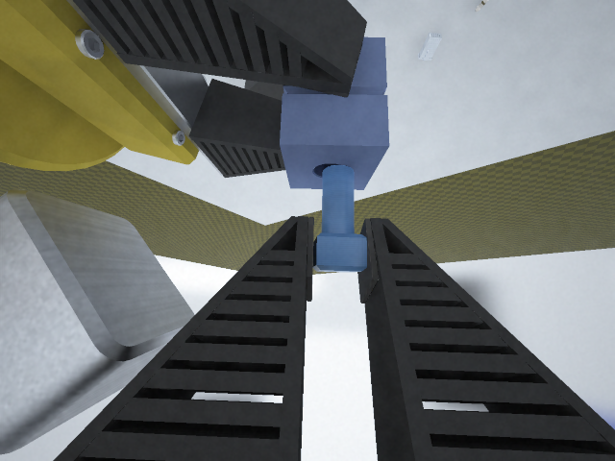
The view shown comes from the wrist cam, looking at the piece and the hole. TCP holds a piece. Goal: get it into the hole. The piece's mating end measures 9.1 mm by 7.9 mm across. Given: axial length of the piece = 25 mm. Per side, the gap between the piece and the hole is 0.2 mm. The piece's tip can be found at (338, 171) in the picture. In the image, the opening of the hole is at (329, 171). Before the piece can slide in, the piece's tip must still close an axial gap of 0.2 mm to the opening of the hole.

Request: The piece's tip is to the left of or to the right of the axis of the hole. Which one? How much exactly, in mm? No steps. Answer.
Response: Right, 2.1 mm
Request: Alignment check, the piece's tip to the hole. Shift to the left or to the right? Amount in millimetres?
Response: Left, 2.1 mm
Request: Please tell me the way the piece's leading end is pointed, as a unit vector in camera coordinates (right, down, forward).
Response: [0.03, -0.98, 0.19]
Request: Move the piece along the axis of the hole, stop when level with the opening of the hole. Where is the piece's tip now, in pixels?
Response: (338, 171)
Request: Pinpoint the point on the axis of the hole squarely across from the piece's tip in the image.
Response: (329, 172)
